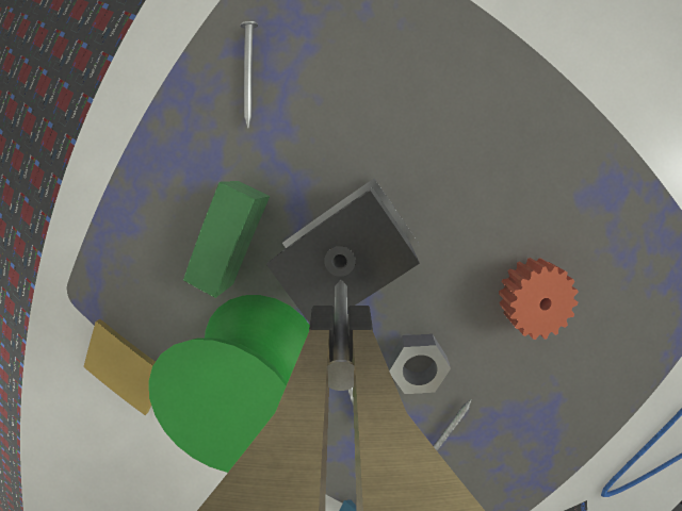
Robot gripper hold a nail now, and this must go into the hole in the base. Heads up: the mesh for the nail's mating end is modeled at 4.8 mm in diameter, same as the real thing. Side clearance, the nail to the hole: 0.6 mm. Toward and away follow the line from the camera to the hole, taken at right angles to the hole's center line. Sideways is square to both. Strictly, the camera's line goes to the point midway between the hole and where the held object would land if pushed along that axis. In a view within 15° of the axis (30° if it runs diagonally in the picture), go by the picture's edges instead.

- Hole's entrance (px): (339, 261)
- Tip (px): (340, 280)
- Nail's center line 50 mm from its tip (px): (340, 346)
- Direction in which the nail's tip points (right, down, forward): [0.00, -0.35, 0.94]
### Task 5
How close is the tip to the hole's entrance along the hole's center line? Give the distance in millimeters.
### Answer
Can't tell exactly when looking along the axis: about 0 to 17 mm. A look from the side would settle it.
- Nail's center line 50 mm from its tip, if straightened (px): (324, 323)
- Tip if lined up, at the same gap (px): (339, 262)
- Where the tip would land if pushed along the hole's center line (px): (341, 278)
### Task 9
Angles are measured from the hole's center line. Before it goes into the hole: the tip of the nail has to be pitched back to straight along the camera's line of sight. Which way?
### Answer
Away from the lens
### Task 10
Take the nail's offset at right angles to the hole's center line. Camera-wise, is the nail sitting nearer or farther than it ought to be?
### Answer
farther
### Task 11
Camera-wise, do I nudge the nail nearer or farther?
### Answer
nearer
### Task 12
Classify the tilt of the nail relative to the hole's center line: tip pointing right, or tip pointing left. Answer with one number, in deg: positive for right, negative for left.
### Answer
-8
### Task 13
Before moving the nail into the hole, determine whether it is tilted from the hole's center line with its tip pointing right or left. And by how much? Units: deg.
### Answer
Left, 8°
